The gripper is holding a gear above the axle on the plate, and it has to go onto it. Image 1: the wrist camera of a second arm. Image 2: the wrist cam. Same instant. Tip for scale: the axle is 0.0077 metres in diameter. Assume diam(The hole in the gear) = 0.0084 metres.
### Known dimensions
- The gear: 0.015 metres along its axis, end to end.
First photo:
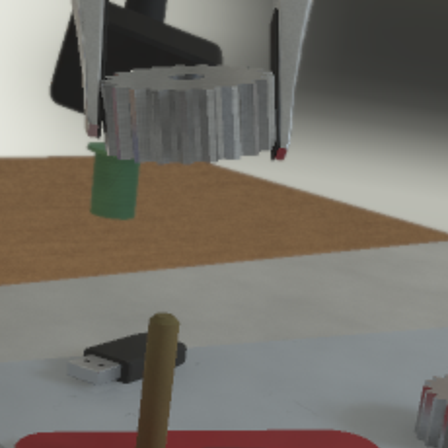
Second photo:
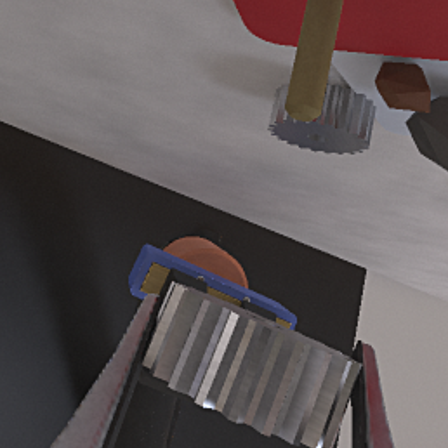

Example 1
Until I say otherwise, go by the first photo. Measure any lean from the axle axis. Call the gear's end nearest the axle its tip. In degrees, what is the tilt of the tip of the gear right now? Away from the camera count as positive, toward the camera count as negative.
+3°
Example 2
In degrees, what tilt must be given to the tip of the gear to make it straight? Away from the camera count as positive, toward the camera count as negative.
-3°
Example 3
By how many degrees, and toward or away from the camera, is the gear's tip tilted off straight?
3 degrees, away from the camera.
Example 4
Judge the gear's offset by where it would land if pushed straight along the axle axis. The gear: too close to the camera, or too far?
Too close
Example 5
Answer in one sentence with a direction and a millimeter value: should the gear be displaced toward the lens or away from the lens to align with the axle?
It should be displaced 3.3 mm away from the lens.
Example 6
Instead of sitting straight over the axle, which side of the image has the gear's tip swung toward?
Right
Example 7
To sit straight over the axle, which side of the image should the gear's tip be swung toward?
Left
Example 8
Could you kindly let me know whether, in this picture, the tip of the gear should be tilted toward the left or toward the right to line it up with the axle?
The tip should be tilted toward the left.
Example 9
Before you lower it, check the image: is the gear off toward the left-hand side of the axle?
No
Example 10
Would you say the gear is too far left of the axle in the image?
No
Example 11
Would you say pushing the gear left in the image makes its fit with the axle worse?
No
